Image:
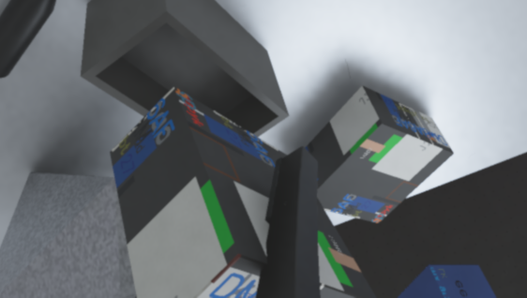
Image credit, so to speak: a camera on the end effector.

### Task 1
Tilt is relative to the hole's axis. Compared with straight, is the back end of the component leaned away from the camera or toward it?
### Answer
Toward the camera
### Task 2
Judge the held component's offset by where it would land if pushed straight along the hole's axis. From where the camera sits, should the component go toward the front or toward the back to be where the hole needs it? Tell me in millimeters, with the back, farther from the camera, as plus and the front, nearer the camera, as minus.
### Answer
-7.7 mm
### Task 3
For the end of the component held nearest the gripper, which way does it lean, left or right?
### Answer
right
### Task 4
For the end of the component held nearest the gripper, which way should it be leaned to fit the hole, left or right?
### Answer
left
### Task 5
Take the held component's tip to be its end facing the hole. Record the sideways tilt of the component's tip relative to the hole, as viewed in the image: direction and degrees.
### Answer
Left, 8°
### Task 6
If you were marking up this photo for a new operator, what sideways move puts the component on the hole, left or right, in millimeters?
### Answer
Left, 1.8 mm
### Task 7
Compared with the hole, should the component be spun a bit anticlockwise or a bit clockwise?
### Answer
clockwise
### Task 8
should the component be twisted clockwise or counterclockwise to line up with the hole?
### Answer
clockwise
